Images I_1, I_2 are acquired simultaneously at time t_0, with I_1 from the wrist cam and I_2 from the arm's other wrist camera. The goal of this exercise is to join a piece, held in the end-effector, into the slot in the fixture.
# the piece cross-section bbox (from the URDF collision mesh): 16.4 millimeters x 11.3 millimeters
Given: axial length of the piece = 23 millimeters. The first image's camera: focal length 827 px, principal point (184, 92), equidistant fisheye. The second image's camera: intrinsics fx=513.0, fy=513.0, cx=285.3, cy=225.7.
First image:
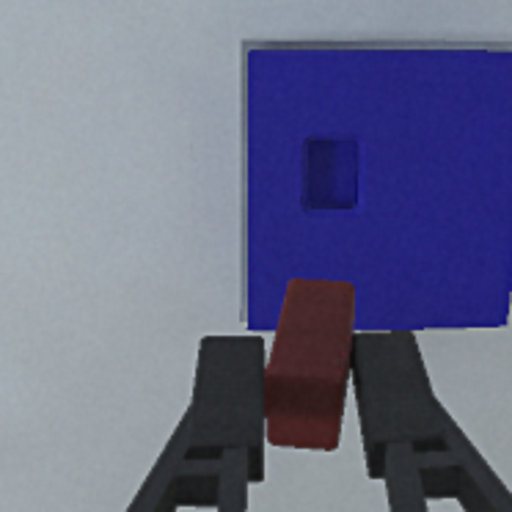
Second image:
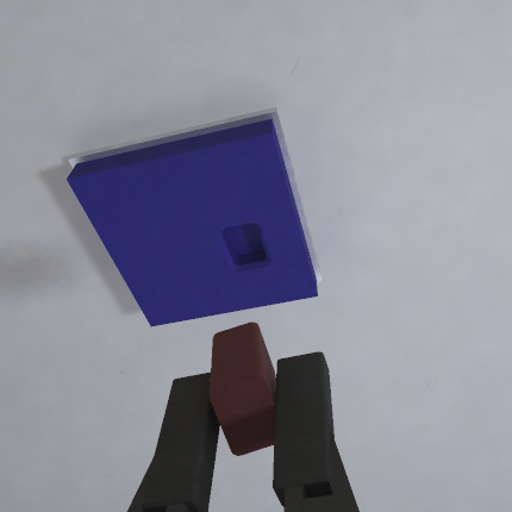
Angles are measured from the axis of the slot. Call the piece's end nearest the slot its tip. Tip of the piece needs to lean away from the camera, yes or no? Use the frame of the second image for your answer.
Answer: No

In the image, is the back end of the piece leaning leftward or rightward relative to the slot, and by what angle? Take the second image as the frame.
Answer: Rightward, 3.5°

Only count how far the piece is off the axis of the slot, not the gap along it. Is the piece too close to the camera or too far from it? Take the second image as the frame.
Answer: Too close

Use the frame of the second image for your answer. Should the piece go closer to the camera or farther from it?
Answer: Farther

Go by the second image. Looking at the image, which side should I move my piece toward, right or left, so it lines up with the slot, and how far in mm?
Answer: Left, 2.3 mm

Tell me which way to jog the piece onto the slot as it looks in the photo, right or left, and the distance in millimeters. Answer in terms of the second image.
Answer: Left, 2.3 millimeters

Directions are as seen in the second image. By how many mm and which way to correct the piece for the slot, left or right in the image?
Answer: 2.3 mm left
